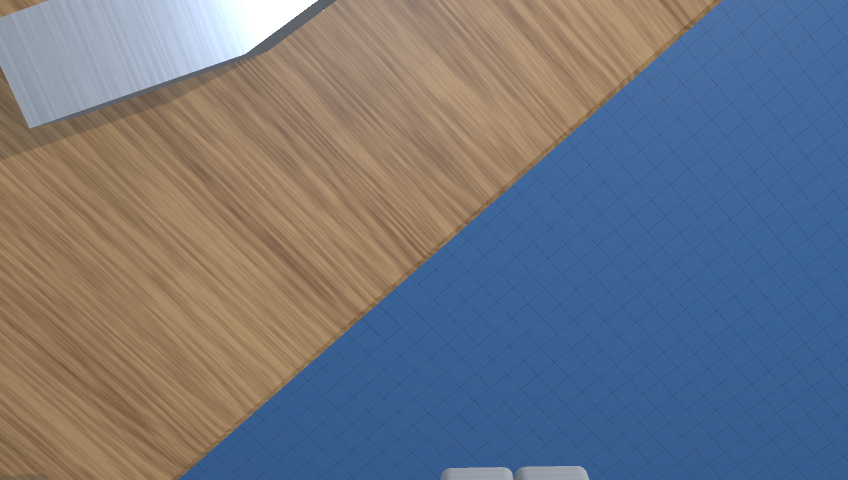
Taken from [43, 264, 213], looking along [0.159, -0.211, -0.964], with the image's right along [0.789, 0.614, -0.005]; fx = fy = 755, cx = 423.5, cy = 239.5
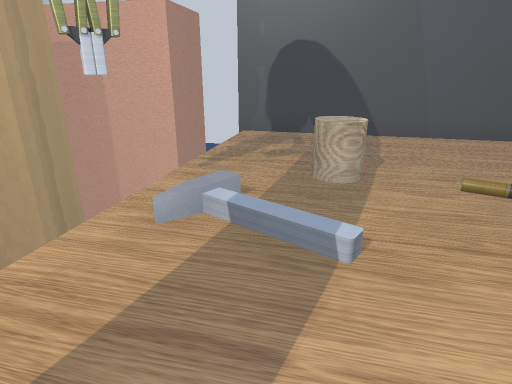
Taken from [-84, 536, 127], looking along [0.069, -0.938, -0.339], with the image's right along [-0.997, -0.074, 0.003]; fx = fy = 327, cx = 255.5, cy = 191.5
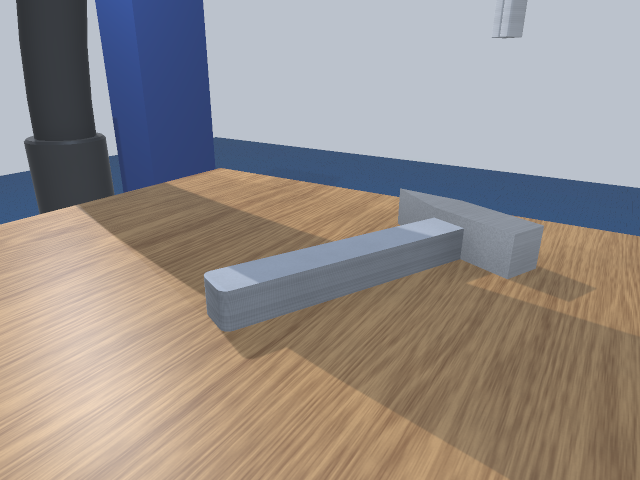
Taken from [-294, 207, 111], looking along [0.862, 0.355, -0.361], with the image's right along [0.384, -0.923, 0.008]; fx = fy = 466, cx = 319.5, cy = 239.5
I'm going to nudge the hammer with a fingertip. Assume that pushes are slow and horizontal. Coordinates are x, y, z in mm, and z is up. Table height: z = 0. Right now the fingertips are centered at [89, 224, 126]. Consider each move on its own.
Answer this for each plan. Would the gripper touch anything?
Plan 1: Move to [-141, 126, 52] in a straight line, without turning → Yes.
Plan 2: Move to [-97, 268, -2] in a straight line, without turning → Yes.
